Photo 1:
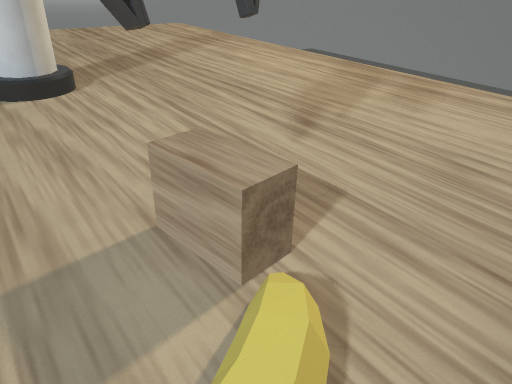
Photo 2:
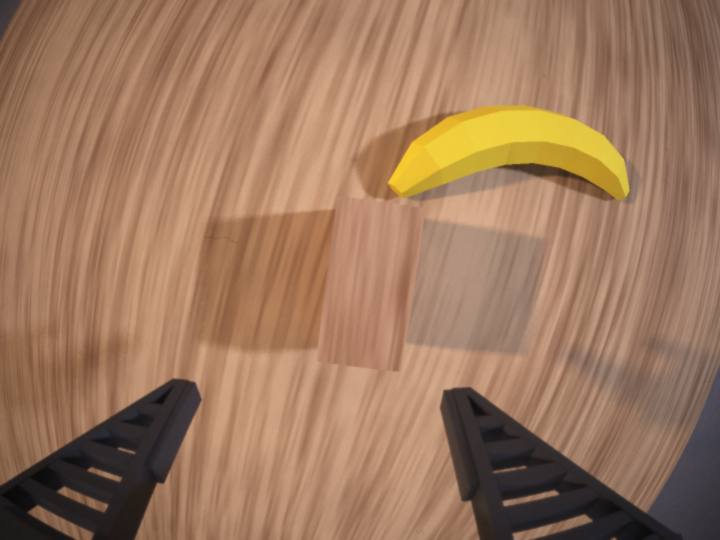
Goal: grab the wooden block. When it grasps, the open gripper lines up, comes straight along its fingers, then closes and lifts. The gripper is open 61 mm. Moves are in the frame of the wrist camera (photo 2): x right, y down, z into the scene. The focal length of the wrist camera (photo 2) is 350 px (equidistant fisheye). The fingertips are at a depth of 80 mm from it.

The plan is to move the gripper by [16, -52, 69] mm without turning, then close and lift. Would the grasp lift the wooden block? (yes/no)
yes
